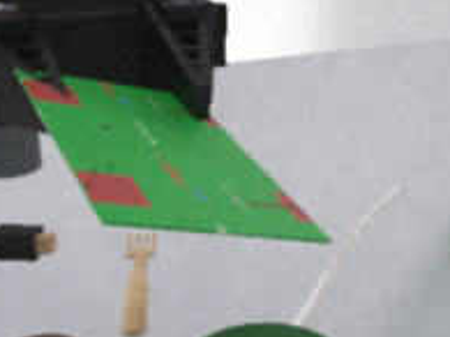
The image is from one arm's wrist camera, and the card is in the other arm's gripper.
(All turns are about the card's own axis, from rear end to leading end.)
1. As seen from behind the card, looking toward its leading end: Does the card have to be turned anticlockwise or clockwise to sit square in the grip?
Clockwise

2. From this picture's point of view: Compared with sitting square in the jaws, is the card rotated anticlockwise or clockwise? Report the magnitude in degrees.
Clockwise, 16°
